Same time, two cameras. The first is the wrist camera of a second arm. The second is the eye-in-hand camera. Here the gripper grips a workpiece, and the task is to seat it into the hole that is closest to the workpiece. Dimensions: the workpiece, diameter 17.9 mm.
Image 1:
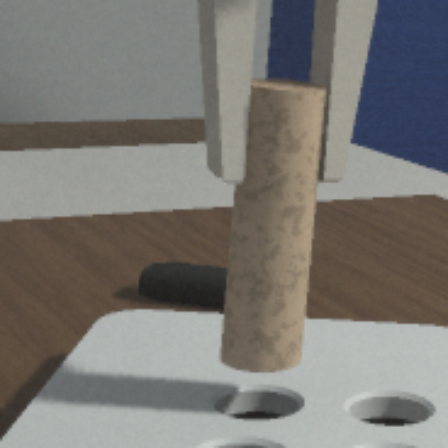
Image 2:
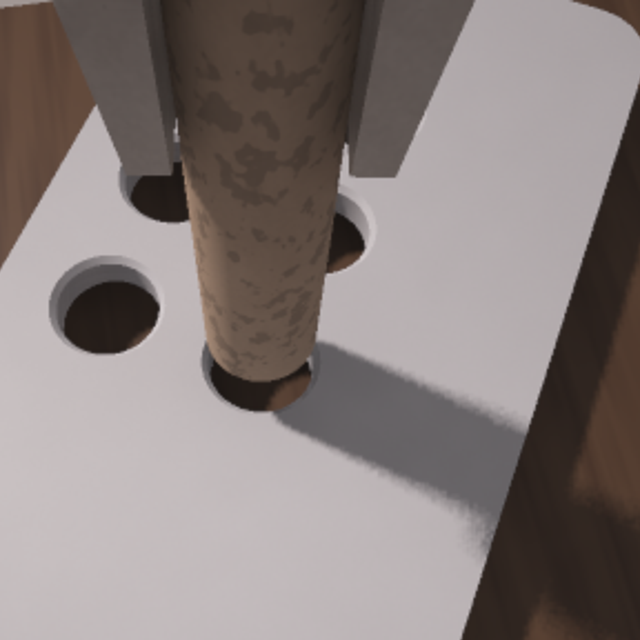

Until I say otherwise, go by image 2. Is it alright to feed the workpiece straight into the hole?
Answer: Yes. It's lined up and straight, so push it straight in.
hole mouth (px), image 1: x=257, y=401
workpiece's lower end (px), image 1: x=260, y=358
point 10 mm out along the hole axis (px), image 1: x=261, y=359
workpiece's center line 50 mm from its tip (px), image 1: x=280, y=141
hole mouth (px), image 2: x=260, y=360
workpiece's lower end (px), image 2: x=261, y=331
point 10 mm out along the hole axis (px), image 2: x=261, y=329
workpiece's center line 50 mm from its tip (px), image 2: x=262, y=28
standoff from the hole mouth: 10.1 mm
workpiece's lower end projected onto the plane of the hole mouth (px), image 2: x=260, y=362
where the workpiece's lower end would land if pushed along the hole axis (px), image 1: x=257, y=400
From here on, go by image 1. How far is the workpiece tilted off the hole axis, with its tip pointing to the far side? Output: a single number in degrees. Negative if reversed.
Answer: 0
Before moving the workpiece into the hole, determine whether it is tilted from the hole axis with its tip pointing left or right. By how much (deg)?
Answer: 0°
